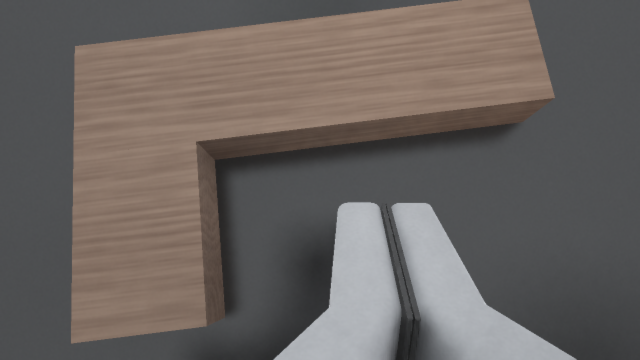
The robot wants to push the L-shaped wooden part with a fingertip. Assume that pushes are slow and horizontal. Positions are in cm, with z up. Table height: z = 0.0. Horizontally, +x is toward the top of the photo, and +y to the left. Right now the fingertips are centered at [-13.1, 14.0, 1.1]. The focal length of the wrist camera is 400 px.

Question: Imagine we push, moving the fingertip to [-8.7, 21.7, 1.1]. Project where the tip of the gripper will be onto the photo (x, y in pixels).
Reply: [57, 62]

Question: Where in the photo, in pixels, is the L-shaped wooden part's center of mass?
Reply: [270, 124]

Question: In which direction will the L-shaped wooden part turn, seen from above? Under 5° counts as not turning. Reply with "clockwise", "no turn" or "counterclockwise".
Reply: clockwise
